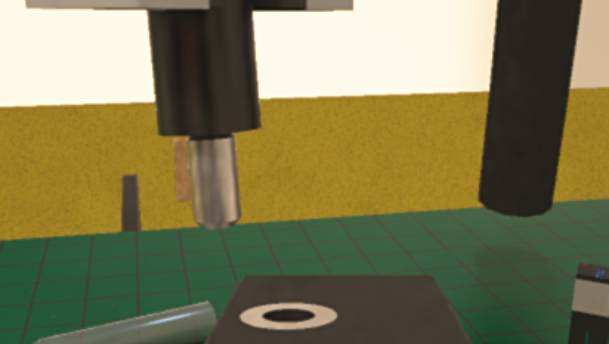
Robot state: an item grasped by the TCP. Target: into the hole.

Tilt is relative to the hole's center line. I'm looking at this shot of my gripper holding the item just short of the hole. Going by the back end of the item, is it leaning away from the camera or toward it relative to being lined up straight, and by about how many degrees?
Toward the camera, 3.5°
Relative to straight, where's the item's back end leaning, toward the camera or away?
It's leaning toward the camera.
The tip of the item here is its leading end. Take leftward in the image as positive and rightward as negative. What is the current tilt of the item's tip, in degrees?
-3.6°
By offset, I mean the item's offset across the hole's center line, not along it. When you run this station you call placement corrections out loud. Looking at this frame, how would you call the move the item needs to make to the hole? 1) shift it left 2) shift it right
2
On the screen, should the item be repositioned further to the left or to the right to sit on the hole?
It should be repositioned further to the right.
